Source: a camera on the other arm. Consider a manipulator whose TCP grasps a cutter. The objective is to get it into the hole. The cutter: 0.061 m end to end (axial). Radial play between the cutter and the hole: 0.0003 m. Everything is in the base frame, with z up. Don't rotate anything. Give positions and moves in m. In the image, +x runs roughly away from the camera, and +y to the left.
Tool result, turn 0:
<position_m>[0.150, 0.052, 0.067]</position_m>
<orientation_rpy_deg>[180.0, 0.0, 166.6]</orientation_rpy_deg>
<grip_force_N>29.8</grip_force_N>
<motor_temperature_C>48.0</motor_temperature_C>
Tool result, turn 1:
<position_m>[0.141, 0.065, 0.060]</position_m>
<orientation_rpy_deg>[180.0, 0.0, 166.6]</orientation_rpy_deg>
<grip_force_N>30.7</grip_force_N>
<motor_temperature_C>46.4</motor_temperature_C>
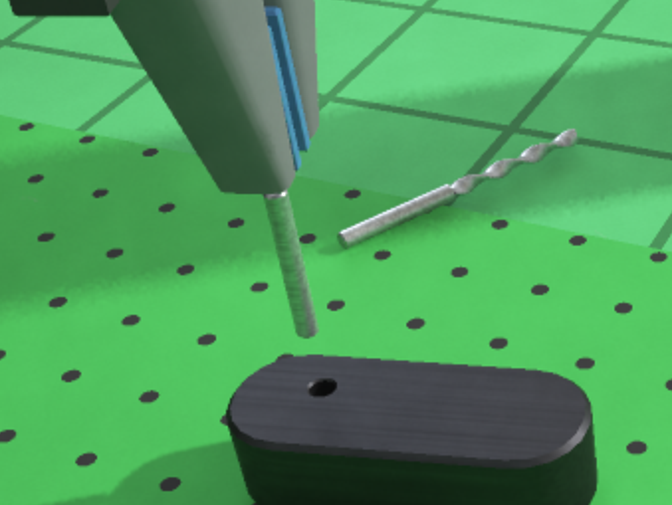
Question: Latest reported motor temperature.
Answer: 46.4 C
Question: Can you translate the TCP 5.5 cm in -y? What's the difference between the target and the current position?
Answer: [0.000, -0.055, 0.000]
